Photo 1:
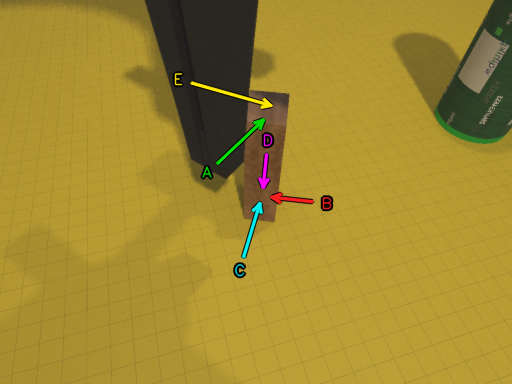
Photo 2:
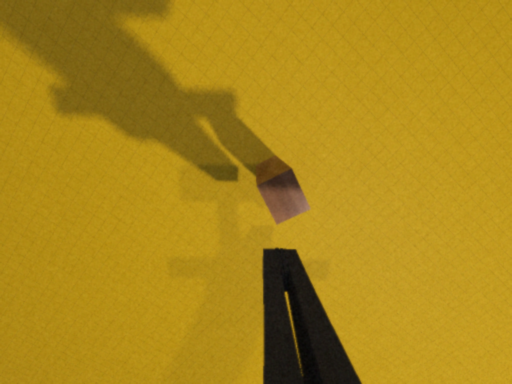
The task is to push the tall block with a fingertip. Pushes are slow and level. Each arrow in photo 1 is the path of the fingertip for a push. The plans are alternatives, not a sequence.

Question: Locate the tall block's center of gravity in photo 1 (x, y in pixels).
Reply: (263, 164)

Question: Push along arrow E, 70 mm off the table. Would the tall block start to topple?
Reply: Yes

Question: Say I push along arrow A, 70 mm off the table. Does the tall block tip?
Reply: Yes
